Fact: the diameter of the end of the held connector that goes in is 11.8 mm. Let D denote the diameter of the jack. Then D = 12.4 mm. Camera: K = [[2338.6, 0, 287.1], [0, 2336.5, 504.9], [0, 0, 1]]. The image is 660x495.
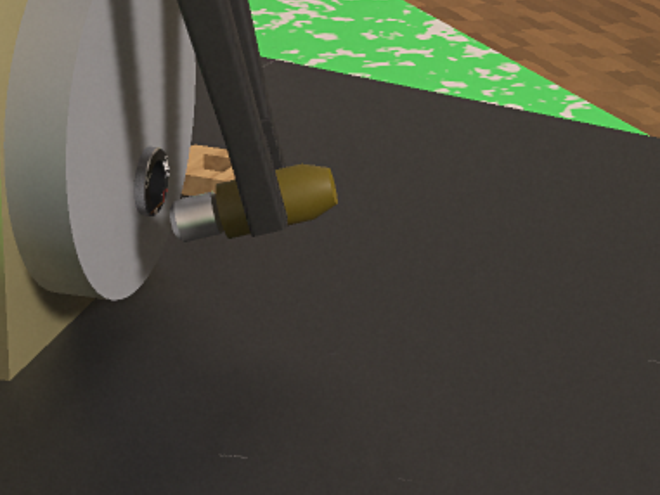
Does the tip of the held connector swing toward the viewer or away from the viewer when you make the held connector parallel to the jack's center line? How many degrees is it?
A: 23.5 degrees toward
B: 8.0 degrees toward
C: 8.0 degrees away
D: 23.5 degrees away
C
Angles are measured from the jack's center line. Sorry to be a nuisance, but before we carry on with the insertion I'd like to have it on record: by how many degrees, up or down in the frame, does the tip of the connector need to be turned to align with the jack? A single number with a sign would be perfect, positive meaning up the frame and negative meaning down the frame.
+19.5°
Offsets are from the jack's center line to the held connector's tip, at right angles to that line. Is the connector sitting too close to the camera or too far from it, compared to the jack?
Too close
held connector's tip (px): x=173, y=222
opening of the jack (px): x=157, y=182
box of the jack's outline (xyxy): [149, 159, 164, 204]
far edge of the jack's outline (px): x=164, y=183
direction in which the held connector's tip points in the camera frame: [-0.97, 0.20, 0.16]
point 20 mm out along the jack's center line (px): x=225, y=190
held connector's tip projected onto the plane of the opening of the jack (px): x=144, y=219
